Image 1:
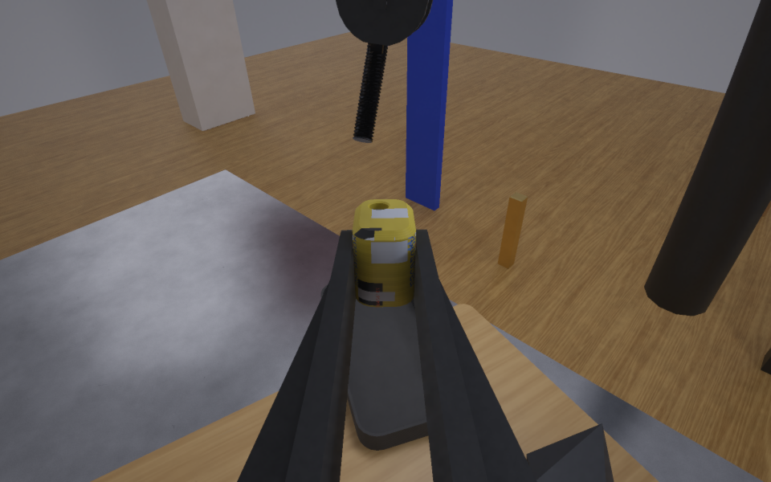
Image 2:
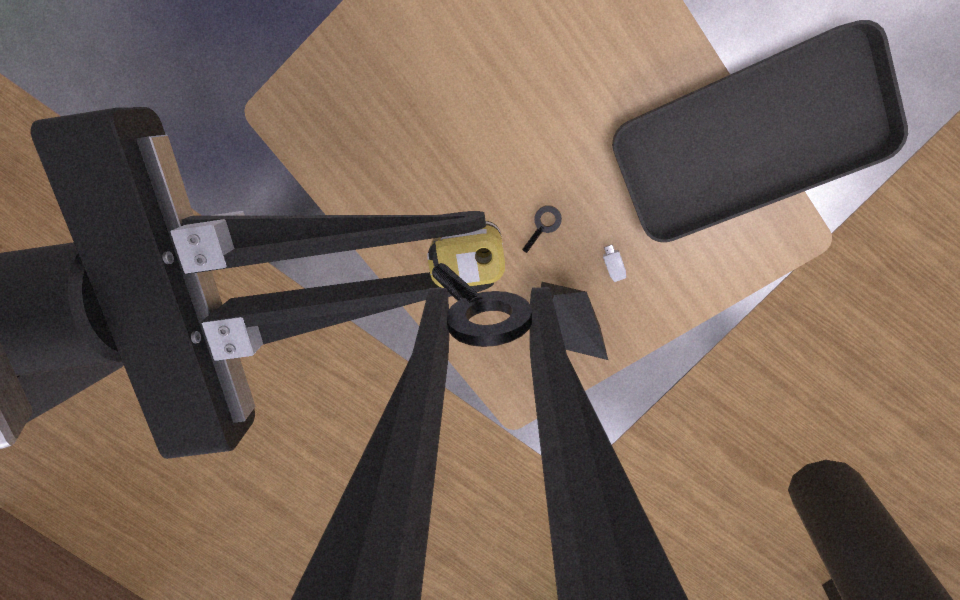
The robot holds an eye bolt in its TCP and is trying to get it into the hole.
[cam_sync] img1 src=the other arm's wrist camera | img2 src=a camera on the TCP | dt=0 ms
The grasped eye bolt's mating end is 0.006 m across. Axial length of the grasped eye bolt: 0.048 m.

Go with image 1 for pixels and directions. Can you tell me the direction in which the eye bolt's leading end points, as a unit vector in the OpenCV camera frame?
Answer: [-0.16, 0.99, 0.03]
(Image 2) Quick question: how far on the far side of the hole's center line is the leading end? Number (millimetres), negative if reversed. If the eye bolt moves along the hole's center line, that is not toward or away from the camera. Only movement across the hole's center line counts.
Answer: -0.3
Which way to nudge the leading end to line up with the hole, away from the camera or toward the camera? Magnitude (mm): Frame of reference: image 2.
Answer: 0.3 mm away
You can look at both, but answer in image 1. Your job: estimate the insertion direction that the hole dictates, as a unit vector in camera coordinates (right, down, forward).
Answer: [0.01, 0.88, 0.47]
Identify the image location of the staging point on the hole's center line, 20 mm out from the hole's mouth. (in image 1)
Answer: (378, 147)
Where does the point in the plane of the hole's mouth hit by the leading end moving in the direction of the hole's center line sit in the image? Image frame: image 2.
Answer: (445, 251)
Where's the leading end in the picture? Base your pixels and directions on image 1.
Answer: (362, 140)
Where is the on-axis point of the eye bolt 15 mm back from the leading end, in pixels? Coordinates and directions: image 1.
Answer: (371, 87)
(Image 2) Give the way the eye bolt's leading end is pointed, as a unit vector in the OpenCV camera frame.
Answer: [-0.45, -0.40, 0.80]
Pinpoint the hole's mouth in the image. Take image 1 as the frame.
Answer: (379, 205)
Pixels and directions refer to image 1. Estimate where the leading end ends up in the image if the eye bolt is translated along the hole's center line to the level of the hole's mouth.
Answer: (365, 223)
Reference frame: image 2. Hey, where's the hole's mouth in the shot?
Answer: (483, 256)
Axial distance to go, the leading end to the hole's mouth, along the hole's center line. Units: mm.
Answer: 25.9 mm
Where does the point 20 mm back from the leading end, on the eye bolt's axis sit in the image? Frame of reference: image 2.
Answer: (465, 295)
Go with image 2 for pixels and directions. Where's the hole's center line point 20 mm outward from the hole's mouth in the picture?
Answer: (483, 272)
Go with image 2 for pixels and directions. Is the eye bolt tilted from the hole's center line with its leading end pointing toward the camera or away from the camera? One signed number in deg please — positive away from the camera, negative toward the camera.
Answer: -3
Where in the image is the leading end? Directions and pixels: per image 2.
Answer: (439, 271)
